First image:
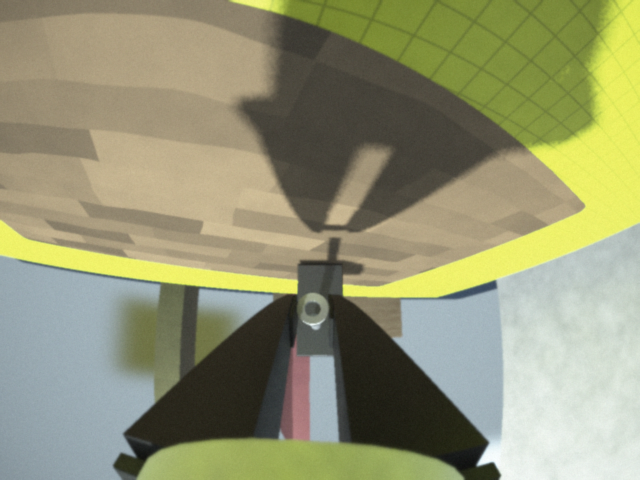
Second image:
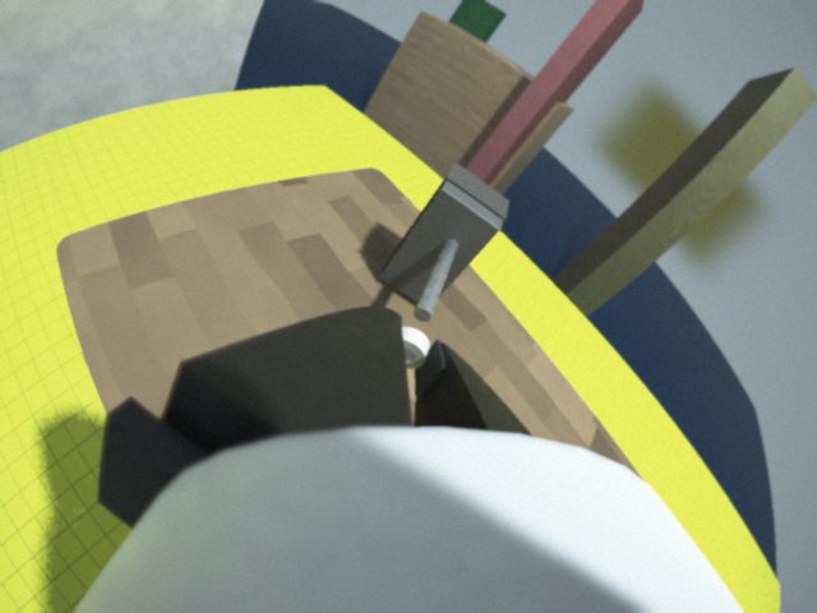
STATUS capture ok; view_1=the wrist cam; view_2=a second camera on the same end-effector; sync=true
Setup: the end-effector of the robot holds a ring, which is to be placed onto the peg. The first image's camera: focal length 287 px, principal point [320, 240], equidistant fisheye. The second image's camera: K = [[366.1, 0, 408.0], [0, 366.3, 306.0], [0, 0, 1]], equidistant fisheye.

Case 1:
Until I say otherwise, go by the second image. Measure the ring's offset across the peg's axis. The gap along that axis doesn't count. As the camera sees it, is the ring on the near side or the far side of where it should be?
the far side
